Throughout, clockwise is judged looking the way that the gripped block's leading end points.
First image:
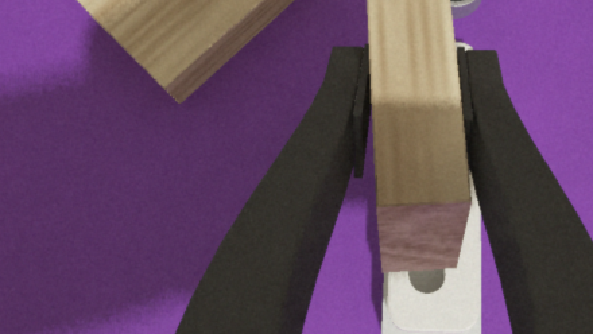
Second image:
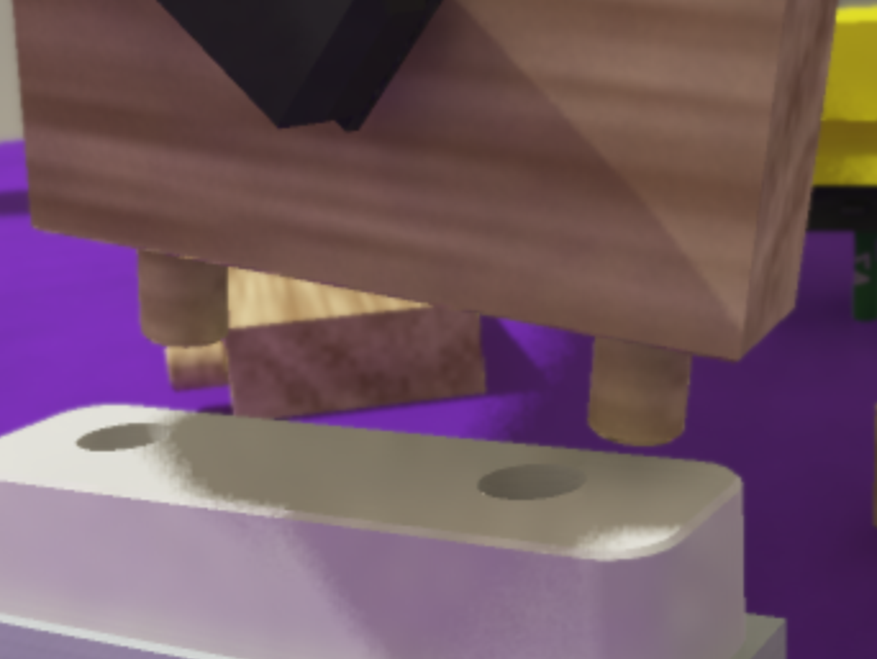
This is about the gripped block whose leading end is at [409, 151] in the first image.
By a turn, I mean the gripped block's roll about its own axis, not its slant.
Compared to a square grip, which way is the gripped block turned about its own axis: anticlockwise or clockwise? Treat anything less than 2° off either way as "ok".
Anticlockwise
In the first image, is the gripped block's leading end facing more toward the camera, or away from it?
Away
